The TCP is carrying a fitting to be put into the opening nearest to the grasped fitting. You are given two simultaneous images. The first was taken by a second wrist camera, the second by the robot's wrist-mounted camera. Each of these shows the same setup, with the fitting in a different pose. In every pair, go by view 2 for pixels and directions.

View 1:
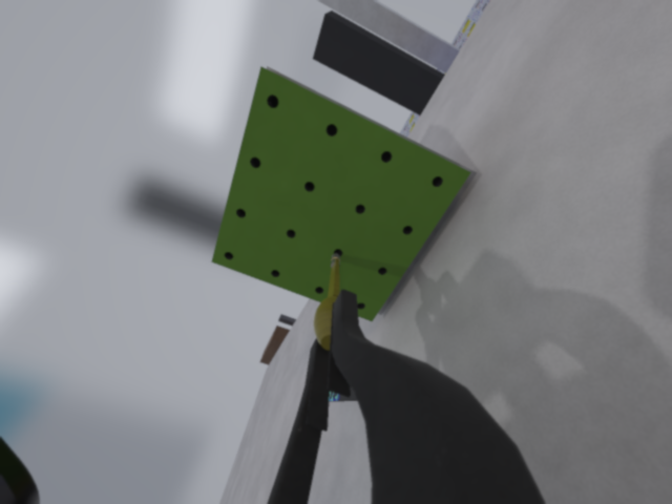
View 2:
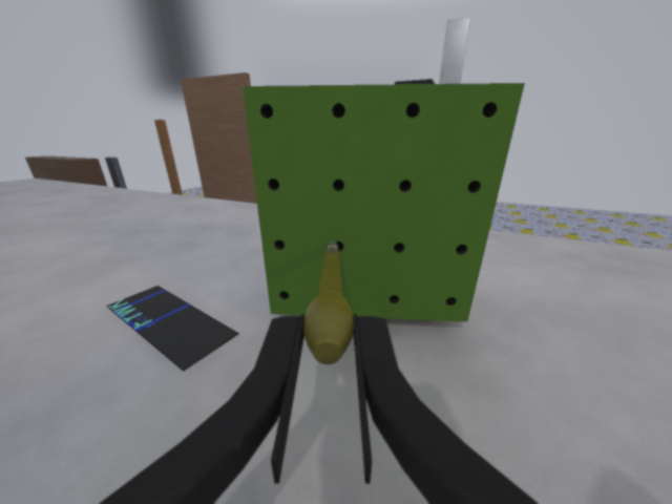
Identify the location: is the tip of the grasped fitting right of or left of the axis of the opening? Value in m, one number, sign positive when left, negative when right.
0.0026
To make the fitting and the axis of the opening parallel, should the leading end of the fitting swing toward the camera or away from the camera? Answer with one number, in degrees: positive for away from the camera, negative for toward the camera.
-1
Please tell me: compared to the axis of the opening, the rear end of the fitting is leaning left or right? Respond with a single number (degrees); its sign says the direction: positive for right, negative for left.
4
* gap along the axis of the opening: 0.0008 m

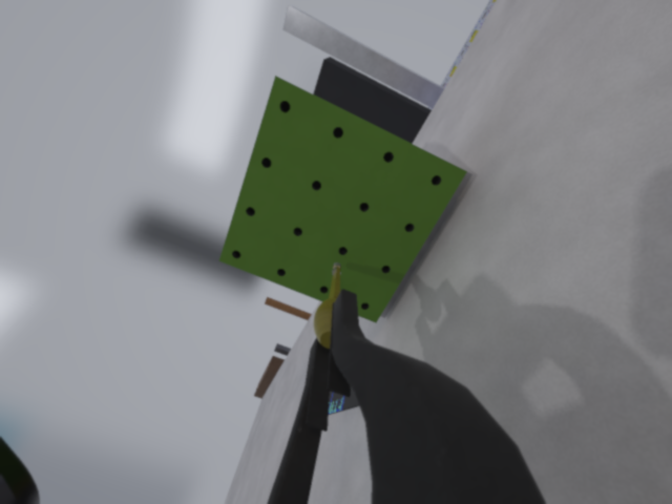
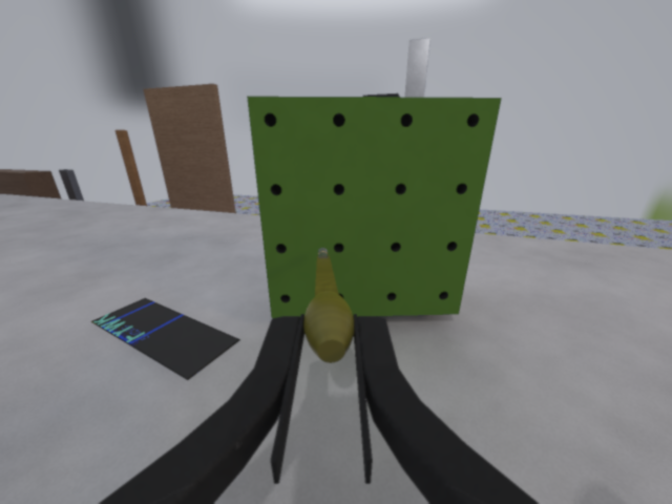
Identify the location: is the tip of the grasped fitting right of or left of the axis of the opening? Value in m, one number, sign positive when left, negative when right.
0.0076
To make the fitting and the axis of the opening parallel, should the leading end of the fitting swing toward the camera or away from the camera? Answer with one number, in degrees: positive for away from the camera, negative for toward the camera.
-2
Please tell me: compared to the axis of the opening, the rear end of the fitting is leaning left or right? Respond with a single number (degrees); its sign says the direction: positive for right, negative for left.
3
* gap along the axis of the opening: 0.0056 m

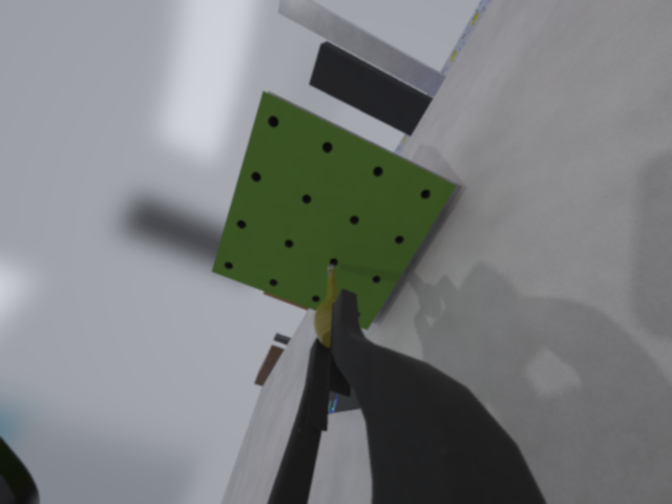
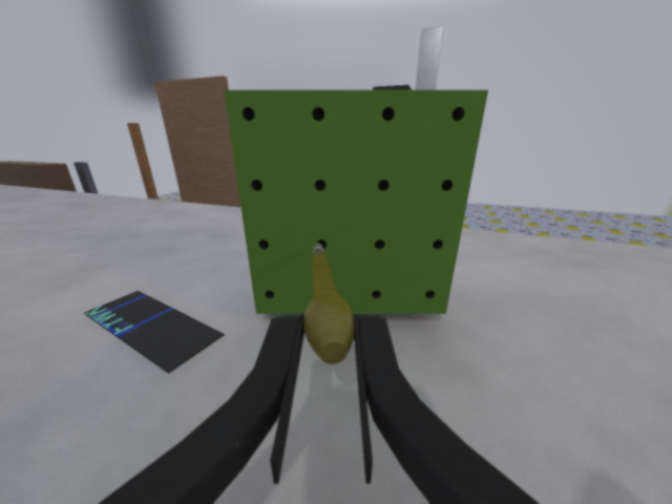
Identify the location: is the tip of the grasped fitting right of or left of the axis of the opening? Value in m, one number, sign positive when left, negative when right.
0.0017
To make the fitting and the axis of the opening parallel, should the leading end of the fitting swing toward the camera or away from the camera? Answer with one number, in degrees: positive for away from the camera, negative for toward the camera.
-2
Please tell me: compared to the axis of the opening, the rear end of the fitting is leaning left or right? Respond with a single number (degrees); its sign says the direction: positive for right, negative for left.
7
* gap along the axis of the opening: 0.0051 m
